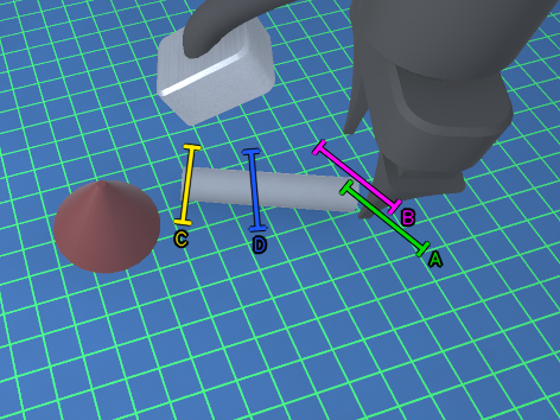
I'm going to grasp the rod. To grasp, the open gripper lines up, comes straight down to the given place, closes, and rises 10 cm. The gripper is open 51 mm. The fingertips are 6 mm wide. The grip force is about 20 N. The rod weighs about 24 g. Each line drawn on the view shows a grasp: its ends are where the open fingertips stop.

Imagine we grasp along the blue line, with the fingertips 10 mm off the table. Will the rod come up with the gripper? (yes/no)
yes
